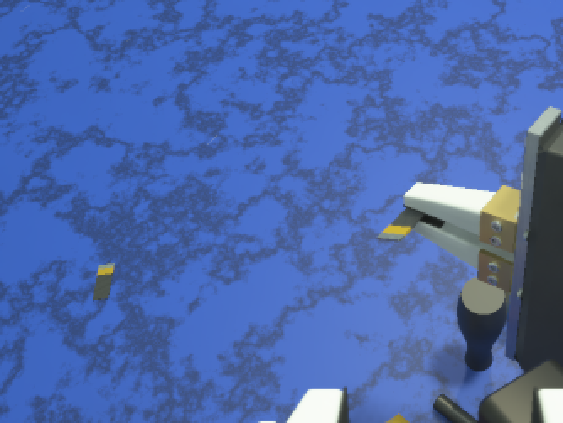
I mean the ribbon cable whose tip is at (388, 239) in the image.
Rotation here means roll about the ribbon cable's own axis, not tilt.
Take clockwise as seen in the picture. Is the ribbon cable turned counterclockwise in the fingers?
Yes
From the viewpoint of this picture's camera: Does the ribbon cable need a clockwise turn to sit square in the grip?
Yes
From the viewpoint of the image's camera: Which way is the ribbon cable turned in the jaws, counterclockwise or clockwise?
Counterclockwise
